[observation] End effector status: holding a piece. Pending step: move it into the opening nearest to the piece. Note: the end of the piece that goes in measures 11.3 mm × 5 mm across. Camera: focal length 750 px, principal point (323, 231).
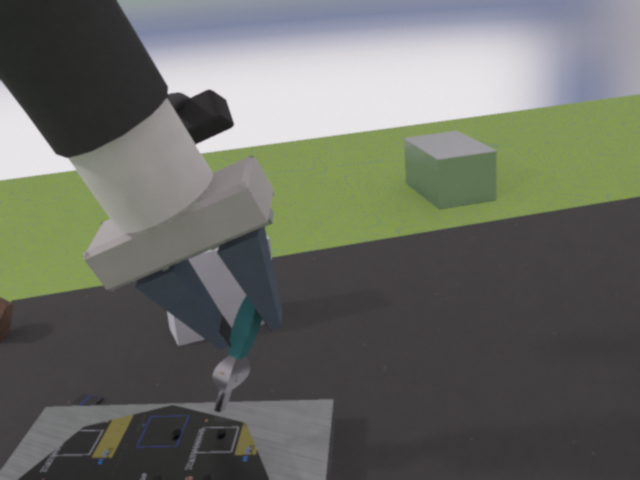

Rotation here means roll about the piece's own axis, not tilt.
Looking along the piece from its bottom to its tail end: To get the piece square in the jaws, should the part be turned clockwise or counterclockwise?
Clockwise
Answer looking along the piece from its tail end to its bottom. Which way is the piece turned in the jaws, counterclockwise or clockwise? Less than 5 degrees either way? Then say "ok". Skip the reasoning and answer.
Clockwise
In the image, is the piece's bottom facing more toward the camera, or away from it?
Away
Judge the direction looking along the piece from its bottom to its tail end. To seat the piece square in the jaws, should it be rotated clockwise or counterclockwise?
Clockwise
